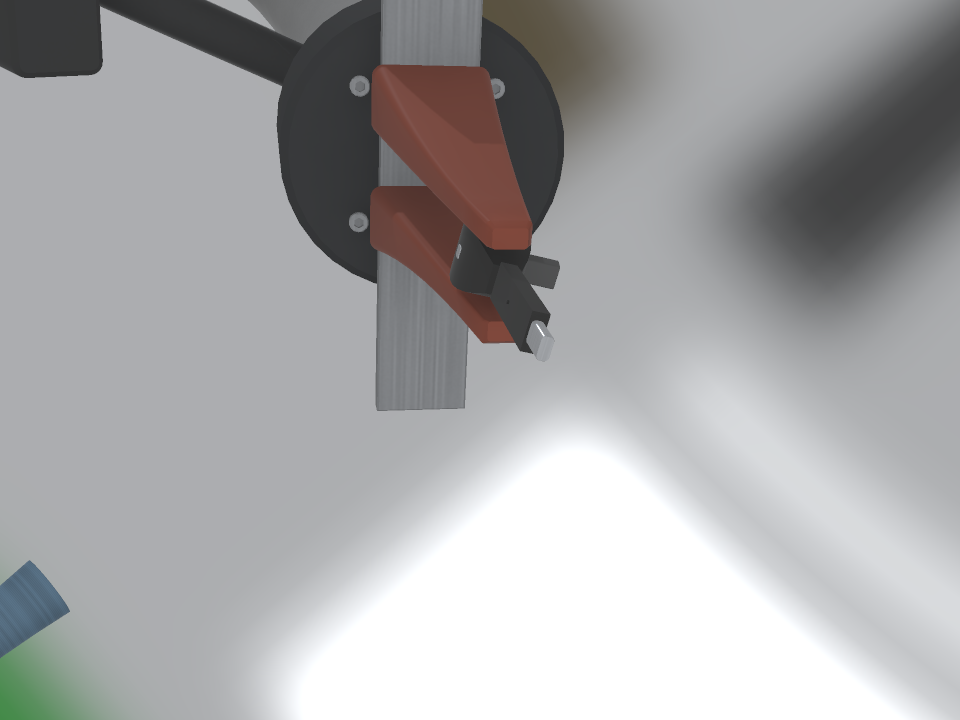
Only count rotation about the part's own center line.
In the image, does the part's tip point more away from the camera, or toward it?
Toward

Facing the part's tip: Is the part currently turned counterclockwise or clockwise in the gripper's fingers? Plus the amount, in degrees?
13.4 deg clockwise
